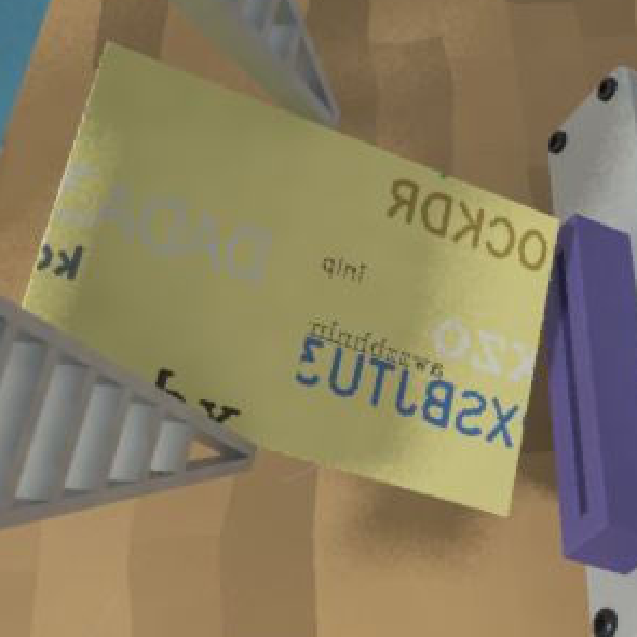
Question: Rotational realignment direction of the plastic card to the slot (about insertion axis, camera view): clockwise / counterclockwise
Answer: counterclockwise
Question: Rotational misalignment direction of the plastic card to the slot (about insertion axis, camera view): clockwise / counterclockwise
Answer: clockwise
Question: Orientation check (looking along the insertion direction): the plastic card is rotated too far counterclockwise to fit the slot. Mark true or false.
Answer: False
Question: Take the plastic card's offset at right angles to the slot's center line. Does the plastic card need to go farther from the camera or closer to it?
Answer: Closer to the camera, by 1.4 mm.
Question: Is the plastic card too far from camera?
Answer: Yes
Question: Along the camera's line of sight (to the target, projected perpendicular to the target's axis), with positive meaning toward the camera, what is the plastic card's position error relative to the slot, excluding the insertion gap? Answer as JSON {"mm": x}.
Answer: {"mm": -1.4}
